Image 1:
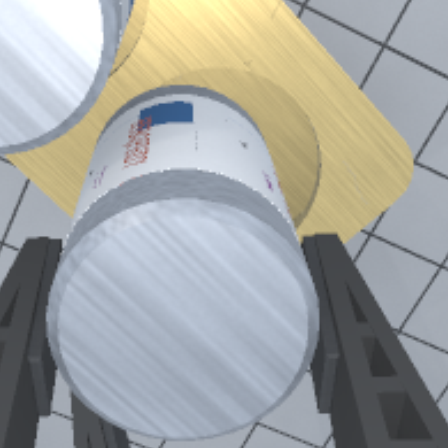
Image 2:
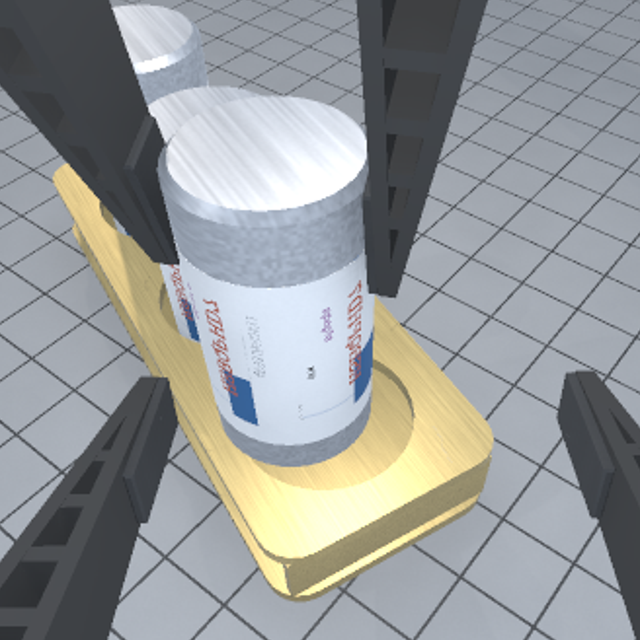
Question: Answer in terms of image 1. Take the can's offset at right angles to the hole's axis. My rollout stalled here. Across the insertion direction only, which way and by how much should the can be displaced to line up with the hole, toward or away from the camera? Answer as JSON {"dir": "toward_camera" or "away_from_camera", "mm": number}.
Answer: {"dir": "away_from_camera", "mm": 0.9}

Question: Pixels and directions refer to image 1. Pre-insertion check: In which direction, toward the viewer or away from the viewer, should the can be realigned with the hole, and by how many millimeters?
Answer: Away from the viewer, 0.9 mm

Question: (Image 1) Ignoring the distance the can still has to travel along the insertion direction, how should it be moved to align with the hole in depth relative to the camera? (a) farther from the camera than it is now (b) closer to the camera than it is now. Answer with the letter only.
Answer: a

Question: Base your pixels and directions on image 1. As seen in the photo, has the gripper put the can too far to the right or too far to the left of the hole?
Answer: It has put it too far to the left.

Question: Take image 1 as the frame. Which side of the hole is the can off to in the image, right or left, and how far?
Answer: Left, 8.6 mm
